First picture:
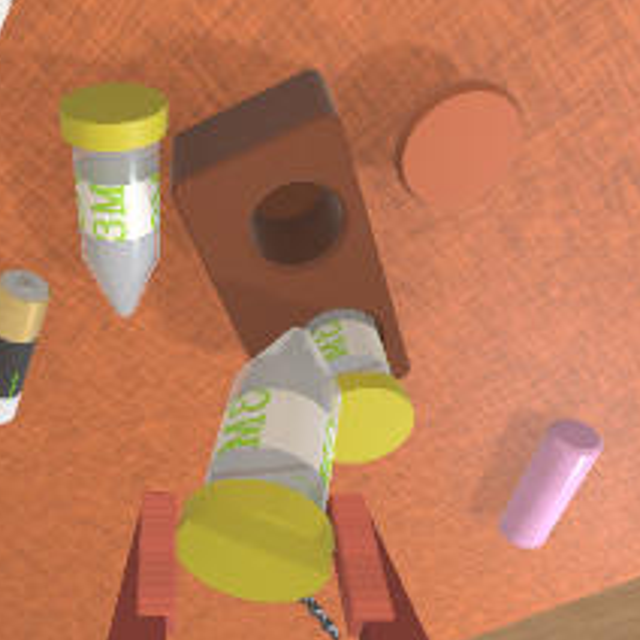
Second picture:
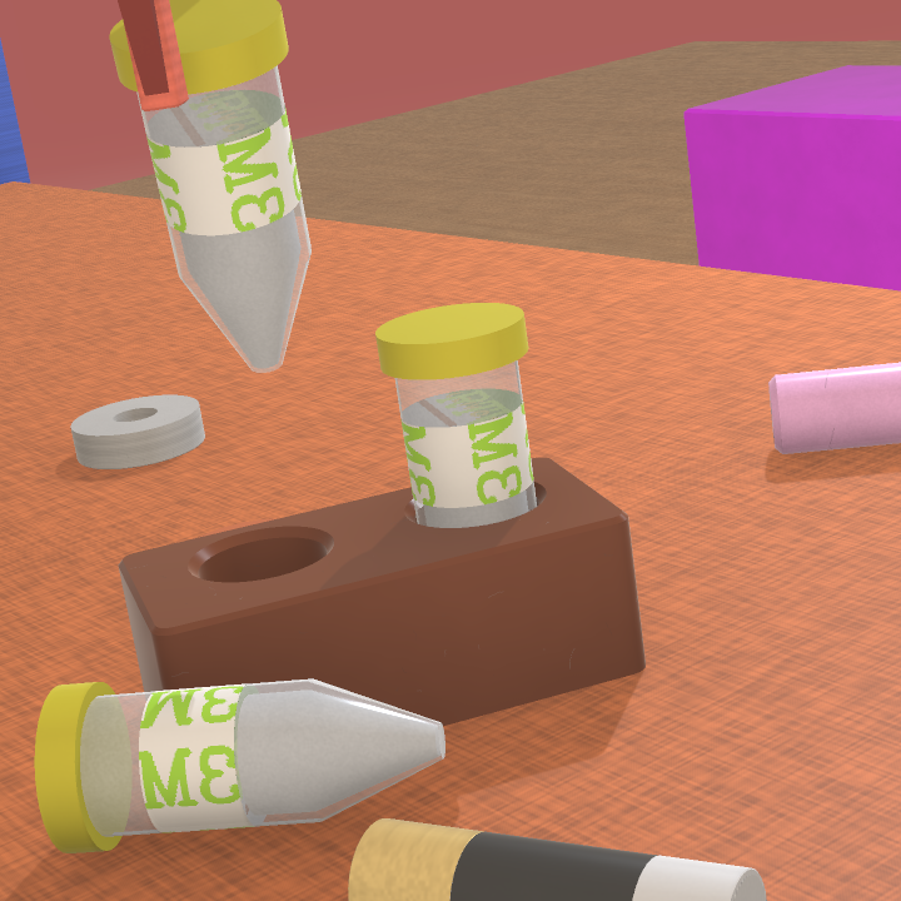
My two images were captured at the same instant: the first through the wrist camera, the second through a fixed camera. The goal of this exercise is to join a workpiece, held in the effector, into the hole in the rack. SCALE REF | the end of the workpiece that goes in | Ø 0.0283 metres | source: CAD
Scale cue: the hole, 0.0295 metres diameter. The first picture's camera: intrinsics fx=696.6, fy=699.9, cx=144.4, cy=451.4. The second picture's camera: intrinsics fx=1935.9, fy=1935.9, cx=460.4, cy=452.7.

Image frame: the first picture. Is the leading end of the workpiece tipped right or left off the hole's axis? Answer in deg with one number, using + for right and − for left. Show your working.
Leading end at (298, 337)
50 mm back along its center line: (270, 465)
If it were straight, that would be at (323, 465)
The difference has a component of 52.0 px left
At about 4.24 px/mm, that's 52.0 / 4.24 = 12.3 mm
Its back end leans asin(12.3 / 50) = 14° that way, so its leading end points right
=> 14

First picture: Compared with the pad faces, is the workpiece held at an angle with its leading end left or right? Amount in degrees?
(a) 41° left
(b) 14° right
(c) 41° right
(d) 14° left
b

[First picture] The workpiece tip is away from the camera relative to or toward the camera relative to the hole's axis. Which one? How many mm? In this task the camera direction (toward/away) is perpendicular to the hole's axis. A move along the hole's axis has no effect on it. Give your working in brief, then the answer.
The first picture: leading end at (298, 337), hole at (296, 228)
The second picture: leading end at (266, 364), hole at (261, 553)
Let g be the gap along the axis, d the offset away from the first picture's camera, and s the offset to the right in the first picture
s ≈ -6.1 mm
In the first picture it looks 29.1 mm out along the axis: 0.5 g + 0.87 d + 0.02 s = 29.1
In the second picture it looks 39.9 mm out along the axis: 0.94 g + 0.01 d + 0.34 s = 39.9
Solving: g = 44.6 mm, d = 8.0 mm
=> away, 8.0 mm
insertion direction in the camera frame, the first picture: [0.03, -0.72, 0.69]
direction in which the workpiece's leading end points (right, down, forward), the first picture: [0.28, -0.72, 0.64]
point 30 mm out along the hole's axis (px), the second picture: (238, 427)
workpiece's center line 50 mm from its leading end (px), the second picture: (222, 152)
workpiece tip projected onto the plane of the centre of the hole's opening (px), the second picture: (299, 555)
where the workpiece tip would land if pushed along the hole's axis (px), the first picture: (282, 255)

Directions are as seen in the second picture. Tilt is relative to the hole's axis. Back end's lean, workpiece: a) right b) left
b

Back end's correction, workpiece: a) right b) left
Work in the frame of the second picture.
a

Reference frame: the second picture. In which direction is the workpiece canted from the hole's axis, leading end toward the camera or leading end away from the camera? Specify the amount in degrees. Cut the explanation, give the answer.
away, 14°

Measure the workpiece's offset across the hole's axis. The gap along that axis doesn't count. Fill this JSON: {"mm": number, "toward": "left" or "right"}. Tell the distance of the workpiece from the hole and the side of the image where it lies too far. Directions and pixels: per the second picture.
{"mm": 8.4, "toward": "right"}
